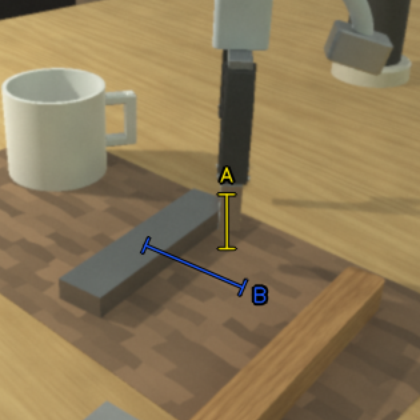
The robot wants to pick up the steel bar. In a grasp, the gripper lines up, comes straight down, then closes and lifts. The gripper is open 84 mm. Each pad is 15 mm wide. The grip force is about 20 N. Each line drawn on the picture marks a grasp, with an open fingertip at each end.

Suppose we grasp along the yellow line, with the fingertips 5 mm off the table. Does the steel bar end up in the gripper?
No
